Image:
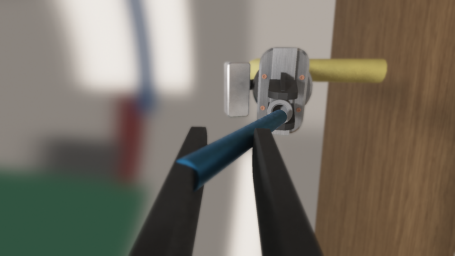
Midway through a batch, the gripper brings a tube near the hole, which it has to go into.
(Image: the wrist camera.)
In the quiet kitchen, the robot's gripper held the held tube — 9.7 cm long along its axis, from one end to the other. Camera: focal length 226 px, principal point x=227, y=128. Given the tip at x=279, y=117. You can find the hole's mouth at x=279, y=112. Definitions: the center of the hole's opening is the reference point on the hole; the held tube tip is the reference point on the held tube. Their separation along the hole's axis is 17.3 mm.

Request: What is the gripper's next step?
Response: Swing the tube's rear end 14° to the right, pivoting on its tip. Then slide it straight in.
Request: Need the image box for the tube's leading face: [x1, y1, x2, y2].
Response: [272, 109, 286, 124]
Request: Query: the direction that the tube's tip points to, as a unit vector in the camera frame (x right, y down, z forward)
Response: [0.46, -0.20, 0.87]
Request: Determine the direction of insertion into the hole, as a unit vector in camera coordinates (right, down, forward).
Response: [0.22, -0.23, 0.95]
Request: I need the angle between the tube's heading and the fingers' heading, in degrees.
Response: 28°
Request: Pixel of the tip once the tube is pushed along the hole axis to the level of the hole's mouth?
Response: x=279, y=112
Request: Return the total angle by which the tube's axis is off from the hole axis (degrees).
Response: 14°
